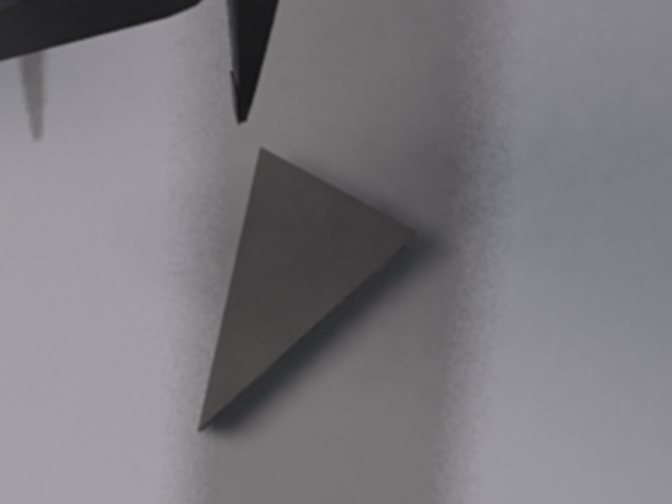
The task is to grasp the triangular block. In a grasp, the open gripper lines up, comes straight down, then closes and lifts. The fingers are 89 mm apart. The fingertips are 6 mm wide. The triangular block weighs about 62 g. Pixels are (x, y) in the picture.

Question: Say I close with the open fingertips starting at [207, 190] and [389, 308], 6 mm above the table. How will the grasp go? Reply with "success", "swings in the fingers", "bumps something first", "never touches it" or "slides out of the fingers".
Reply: success
